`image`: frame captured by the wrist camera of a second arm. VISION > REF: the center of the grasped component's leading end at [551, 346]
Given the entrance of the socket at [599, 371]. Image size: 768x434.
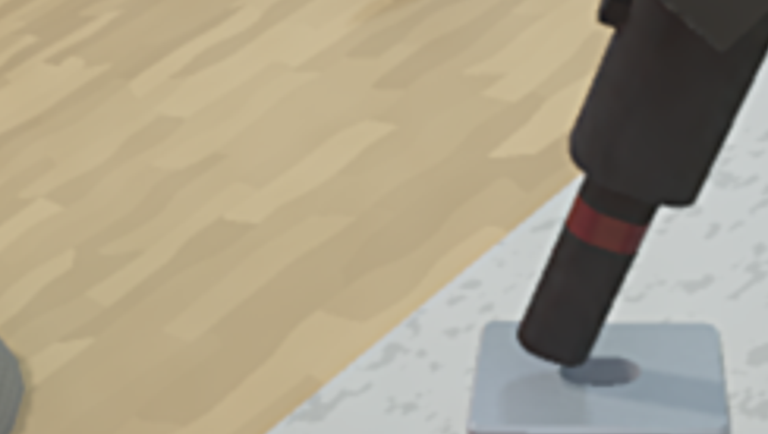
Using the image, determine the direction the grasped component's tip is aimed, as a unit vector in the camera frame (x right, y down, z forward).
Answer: [-0.37, 0.76, 0.53]

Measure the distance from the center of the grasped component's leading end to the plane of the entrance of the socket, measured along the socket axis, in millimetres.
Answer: 2.0 mm

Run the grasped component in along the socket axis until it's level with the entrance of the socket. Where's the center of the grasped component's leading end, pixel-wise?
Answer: [551, 370]

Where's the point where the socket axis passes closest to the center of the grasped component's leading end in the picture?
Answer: [600, 347]

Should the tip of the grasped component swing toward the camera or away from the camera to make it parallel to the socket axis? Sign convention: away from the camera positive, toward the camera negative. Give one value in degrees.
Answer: -8

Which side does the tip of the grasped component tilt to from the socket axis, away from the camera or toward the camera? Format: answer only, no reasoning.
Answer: away

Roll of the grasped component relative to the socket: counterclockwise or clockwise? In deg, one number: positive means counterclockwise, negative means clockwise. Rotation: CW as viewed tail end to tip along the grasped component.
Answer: 1

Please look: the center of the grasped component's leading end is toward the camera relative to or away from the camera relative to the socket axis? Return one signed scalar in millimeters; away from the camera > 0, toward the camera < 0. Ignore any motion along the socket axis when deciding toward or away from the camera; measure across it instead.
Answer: 0.1

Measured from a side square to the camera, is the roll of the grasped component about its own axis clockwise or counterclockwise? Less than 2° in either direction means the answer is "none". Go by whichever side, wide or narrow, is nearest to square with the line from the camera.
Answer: counterclockwise

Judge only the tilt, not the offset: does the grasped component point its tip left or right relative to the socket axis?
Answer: left

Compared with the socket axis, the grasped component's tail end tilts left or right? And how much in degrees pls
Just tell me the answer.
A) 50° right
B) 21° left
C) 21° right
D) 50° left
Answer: C

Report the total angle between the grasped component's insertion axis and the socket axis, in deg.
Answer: 22°
